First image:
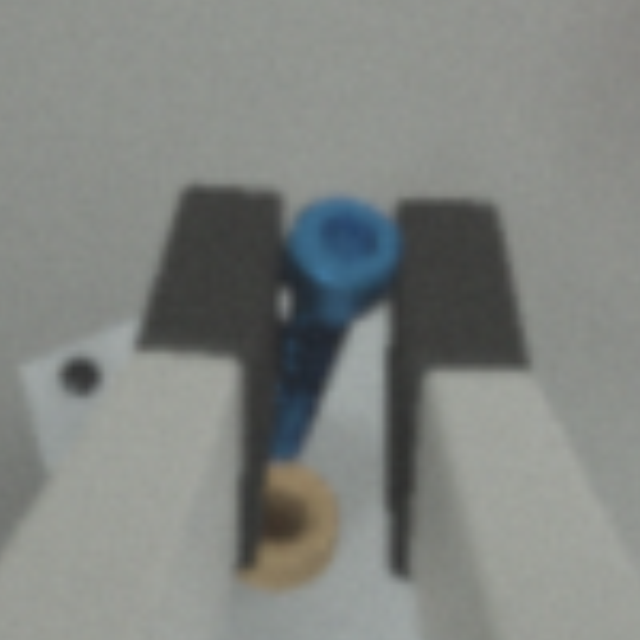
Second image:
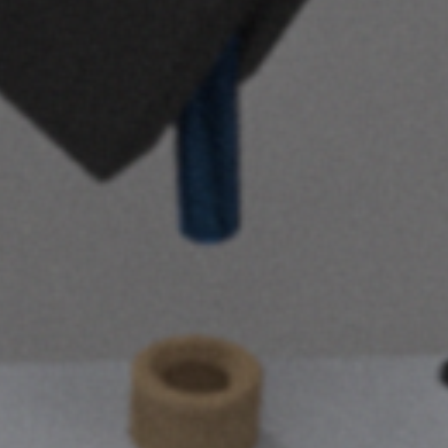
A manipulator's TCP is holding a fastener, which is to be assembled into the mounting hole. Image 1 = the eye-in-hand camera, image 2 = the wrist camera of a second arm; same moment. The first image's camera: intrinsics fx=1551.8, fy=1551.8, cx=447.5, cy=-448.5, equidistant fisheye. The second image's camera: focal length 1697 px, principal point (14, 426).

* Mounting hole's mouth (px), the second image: (197, 367)
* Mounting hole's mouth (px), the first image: (276, 509)
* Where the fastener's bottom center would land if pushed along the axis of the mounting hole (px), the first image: (275, 507)
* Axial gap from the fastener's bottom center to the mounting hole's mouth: 15.4 mm
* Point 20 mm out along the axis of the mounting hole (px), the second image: (209, 182)
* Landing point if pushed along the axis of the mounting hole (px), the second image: (200, 368)
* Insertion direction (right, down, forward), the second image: [0.01, 0.82, 0.57]
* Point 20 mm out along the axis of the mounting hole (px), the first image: (275, 421)
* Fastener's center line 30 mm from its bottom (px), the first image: (333, 279)
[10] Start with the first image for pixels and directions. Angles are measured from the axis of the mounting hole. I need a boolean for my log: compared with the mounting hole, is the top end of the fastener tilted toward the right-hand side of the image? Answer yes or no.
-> yes
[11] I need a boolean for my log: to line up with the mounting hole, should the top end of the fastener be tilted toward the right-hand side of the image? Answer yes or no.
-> no
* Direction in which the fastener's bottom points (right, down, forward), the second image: [0.10, 0.73, 0.67]
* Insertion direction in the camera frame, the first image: [-0.08, 0.88, 0.47]
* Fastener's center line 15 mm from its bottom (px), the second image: (205, 87)
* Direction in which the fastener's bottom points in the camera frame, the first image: [-0.24, 0.85, 0.46]
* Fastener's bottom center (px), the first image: (274, 440)
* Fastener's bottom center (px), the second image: (209, 227)
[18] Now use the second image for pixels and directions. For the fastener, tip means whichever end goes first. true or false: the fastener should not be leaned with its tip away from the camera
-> true
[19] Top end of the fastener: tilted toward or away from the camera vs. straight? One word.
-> toward
